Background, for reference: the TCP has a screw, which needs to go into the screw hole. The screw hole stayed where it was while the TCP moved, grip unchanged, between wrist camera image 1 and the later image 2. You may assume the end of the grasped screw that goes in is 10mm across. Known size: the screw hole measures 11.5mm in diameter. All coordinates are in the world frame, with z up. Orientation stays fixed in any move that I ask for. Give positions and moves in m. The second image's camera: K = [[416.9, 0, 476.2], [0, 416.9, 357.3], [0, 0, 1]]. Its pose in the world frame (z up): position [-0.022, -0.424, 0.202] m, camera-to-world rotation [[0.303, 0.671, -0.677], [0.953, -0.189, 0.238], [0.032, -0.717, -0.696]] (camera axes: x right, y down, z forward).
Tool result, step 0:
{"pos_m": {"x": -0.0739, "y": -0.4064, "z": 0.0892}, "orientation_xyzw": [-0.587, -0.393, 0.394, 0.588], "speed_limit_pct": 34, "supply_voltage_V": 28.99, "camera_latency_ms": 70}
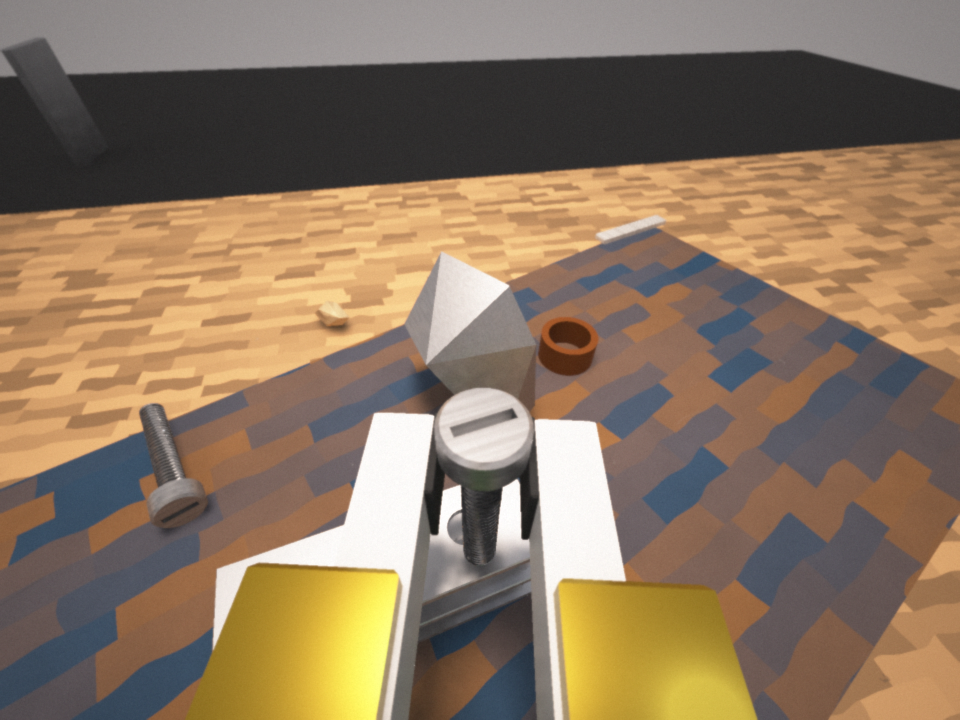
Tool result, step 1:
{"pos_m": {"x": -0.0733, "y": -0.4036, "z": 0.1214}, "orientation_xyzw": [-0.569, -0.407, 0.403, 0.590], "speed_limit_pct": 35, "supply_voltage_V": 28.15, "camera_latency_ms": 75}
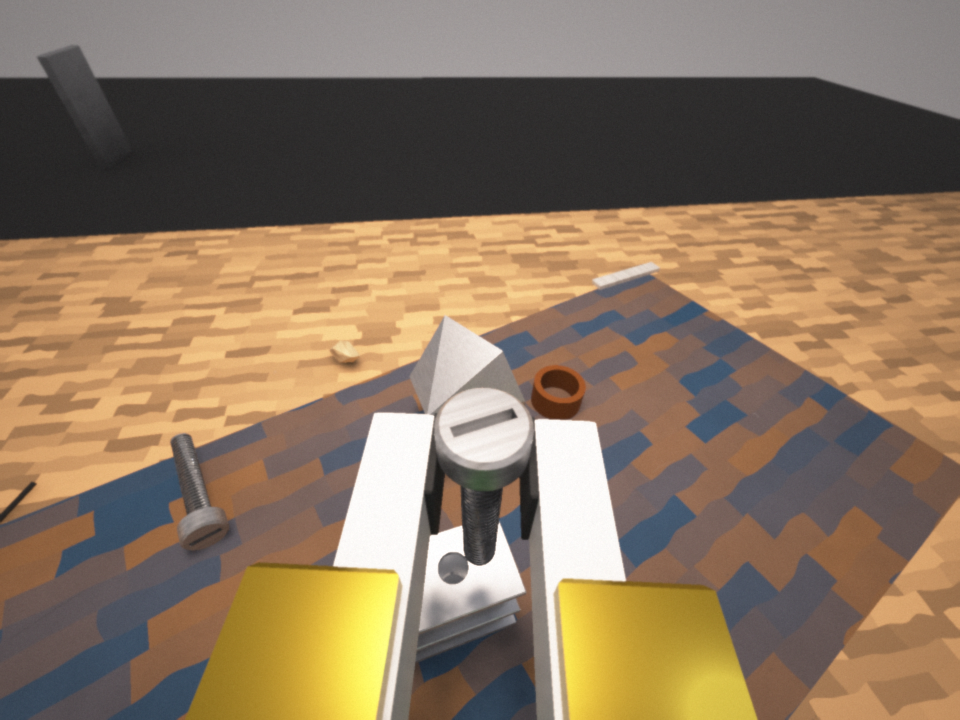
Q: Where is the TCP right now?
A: {"x": -0.0733, "y": -0.4036, "z": 0.1214}

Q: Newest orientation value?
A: [-0.569, -0.407, 0.403, 0.590]

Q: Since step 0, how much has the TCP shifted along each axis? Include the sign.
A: {"x": 0.0006, "y": 0.0028, "z": 0.0322}
